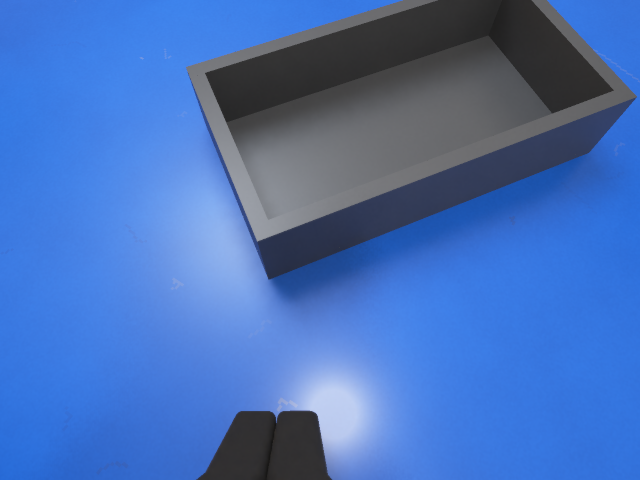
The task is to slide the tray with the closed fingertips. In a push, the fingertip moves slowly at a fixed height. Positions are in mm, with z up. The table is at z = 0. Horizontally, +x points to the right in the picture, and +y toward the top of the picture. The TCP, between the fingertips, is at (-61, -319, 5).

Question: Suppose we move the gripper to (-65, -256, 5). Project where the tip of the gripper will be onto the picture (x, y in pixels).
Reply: (272, 184)

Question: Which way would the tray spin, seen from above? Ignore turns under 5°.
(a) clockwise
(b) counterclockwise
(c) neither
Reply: a
